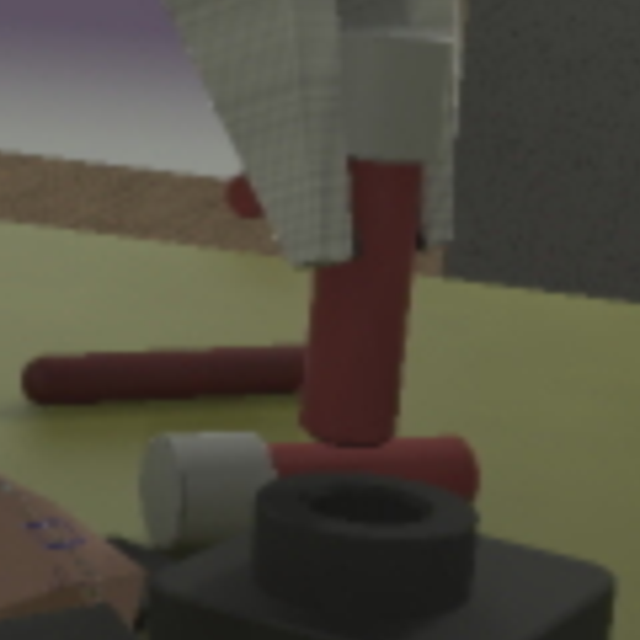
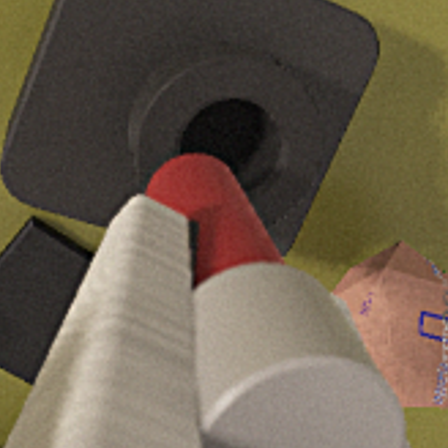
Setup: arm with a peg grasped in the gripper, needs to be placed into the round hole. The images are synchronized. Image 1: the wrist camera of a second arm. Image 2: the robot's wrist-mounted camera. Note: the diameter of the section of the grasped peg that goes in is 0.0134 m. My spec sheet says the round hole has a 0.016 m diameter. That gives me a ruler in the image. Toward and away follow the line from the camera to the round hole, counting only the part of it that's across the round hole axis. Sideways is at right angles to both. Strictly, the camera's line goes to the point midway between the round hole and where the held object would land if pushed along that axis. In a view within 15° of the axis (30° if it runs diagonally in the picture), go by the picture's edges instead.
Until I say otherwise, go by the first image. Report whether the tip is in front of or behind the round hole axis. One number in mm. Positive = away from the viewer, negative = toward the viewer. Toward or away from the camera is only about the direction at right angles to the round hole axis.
7.7
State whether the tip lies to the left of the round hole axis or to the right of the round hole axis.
left
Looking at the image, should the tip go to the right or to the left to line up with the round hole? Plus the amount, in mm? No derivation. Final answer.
right, 3.4 mm
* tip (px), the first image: (347, 437)
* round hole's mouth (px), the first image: (367, 503)
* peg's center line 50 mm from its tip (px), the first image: (383, 71)
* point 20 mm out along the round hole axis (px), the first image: (380, 356)
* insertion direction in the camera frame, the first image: [-0.08, 0.99, 0.13]
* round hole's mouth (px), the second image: (232, 150)
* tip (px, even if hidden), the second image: (191, 194)
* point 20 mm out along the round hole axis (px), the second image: (265, 201)
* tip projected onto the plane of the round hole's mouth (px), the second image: (184, 178)
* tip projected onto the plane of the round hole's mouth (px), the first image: (342, 484)
